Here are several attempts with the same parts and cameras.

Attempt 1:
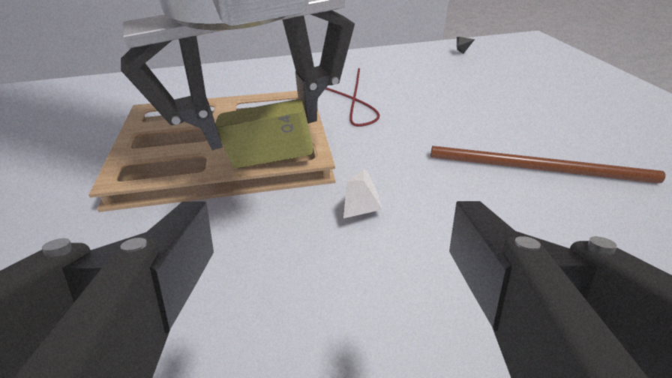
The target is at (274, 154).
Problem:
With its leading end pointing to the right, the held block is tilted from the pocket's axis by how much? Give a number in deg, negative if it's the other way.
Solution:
9

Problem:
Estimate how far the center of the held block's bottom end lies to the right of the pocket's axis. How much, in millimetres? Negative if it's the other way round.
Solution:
-0.8

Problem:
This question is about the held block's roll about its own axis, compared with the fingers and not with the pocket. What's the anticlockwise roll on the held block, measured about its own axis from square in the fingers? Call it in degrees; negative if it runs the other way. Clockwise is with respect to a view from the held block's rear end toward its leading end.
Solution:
-20

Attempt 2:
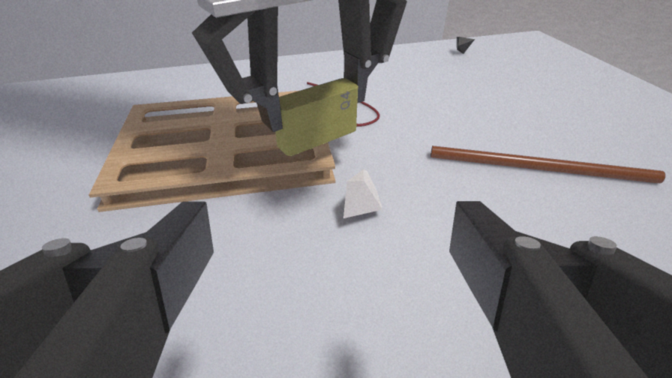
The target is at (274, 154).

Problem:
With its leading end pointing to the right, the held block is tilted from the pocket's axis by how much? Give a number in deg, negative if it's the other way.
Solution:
0

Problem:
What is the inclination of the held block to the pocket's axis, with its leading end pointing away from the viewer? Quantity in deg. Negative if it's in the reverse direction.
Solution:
0

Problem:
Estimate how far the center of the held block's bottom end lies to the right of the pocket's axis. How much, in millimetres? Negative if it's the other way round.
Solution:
31.9

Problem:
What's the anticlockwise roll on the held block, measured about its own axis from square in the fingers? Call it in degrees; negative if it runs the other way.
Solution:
0

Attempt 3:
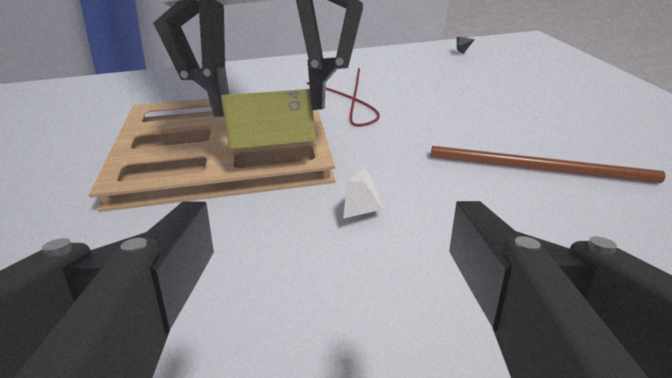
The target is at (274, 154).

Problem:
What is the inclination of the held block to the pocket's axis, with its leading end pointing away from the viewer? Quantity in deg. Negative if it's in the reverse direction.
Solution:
-26

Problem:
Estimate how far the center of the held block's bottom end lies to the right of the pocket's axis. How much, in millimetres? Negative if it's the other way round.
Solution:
0.4

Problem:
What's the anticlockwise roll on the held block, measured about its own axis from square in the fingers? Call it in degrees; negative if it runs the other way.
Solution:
14

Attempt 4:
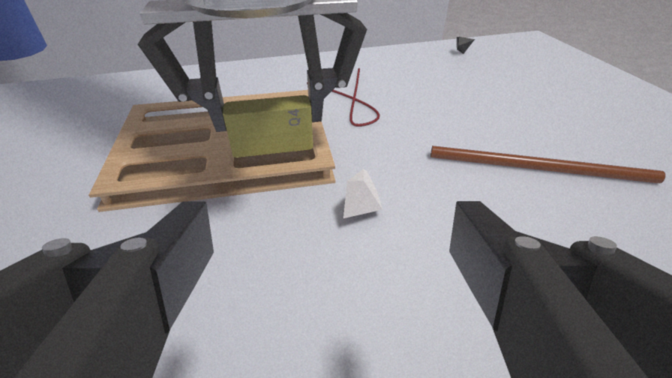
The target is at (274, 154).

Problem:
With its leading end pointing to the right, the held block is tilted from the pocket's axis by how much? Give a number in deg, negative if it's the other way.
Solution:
0

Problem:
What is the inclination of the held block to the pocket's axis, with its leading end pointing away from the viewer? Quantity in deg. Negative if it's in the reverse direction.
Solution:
0

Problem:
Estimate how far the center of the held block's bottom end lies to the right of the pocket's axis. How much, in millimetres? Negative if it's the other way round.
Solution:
0.0

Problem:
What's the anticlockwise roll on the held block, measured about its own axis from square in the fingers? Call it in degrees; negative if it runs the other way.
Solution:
0

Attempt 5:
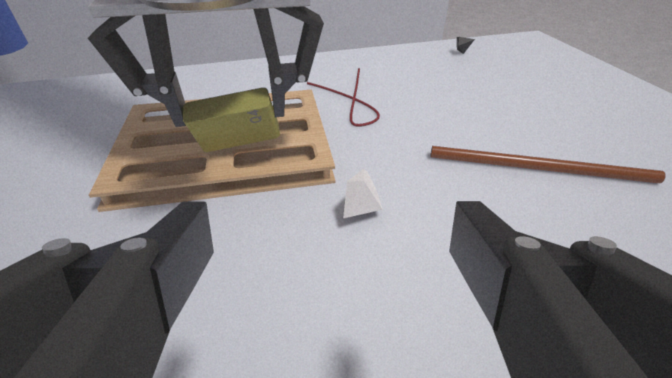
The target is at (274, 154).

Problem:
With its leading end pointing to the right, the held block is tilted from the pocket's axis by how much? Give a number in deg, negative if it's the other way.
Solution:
9

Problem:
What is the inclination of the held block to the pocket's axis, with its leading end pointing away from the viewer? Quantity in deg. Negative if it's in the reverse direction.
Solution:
19

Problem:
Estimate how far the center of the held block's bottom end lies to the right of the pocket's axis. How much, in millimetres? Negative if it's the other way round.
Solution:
-21.1

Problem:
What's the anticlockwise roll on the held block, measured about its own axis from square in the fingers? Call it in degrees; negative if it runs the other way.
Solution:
1

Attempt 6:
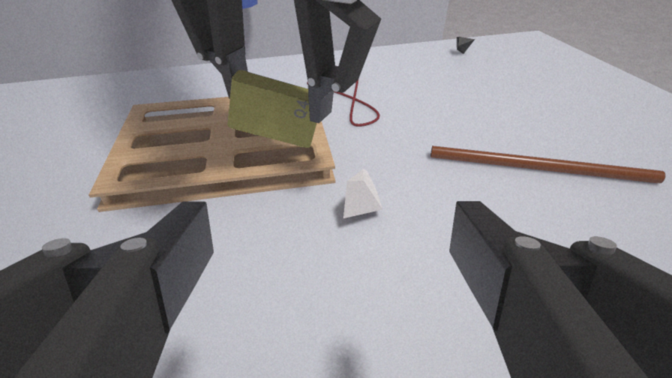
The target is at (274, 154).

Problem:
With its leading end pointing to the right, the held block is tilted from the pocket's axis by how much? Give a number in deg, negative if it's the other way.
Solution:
-16

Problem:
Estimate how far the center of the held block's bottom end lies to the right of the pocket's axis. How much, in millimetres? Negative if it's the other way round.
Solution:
0.1

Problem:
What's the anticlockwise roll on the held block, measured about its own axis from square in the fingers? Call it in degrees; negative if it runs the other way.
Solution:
26
